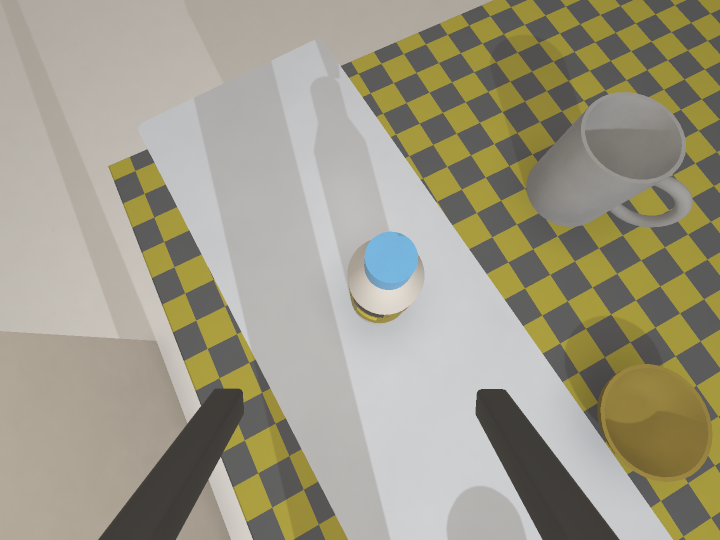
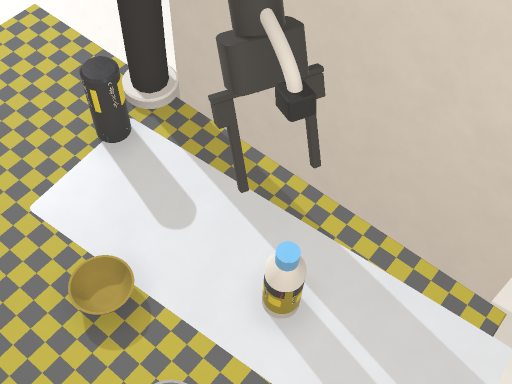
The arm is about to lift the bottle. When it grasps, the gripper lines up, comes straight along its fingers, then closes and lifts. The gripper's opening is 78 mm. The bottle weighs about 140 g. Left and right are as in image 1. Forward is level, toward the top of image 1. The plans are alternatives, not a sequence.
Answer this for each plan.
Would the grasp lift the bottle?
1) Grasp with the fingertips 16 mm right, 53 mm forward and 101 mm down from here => Yes
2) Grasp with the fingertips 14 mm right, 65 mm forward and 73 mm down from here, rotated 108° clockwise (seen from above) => Yes
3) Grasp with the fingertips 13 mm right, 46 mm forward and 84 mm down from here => No
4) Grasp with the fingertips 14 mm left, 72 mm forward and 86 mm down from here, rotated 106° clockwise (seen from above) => No
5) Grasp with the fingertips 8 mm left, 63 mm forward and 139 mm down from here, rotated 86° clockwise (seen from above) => No
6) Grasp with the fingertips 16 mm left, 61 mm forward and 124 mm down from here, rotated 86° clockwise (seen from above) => No
